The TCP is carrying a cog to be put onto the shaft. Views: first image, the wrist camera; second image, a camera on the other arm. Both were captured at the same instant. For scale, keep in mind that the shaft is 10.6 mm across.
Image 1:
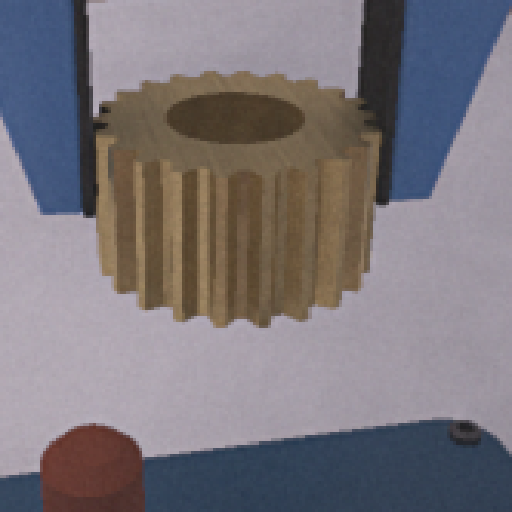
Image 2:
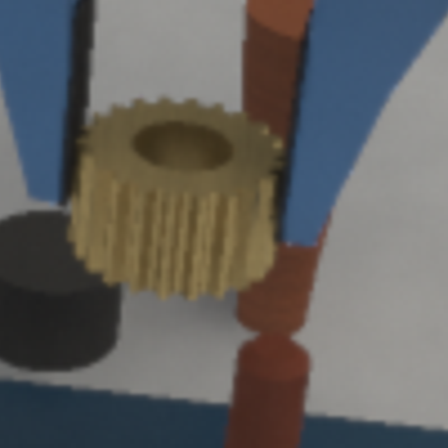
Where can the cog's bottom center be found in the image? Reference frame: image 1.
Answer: [232, 251]
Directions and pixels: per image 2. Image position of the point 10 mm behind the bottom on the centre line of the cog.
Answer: [179, 179]
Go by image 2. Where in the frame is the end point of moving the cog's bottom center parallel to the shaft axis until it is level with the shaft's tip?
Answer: [160, 353]
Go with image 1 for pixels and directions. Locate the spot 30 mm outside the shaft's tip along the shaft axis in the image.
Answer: [74, 175]
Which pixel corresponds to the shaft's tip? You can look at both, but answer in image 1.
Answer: [90, 444]
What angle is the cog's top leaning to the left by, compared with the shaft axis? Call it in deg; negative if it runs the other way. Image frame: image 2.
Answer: 0
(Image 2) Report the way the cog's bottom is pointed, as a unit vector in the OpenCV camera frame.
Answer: [-0.09, 0.86, 0.51]
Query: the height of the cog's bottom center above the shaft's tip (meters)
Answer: 0.0179
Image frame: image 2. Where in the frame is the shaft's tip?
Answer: [276, 346]
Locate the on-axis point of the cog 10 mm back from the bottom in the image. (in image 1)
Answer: [233, 162]
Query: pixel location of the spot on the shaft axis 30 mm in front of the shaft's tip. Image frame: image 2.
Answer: [302, 161]
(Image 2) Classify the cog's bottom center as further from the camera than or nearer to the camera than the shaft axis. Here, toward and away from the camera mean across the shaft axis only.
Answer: nearer
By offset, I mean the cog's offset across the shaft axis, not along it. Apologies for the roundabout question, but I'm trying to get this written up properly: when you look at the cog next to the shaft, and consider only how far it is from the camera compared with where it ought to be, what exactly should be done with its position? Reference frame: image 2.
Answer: Move it farther from the camera
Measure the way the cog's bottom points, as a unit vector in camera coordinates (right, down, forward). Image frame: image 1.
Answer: [0.02, 0.92, 0.39]
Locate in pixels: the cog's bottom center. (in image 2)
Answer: [172, 244]
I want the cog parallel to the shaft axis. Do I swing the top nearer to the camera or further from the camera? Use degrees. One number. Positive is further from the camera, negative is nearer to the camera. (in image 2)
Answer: -2
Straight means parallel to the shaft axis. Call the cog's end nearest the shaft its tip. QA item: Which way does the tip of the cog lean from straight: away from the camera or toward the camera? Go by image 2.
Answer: The tip leans 2° toward the camera.
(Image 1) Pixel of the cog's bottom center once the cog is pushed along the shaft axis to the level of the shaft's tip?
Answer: [231, 396]
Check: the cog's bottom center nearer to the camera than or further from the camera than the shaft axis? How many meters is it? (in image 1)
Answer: 0.0072 m further
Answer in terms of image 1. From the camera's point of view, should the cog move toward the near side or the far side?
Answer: Toward the near side.
